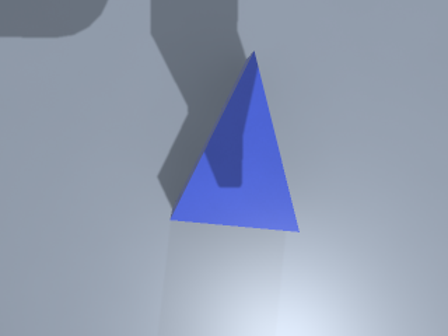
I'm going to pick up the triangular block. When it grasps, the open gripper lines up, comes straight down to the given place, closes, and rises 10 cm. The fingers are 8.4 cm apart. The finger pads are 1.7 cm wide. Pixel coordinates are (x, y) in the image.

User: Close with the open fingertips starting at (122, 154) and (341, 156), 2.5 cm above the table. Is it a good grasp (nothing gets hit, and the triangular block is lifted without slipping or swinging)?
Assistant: Yes.
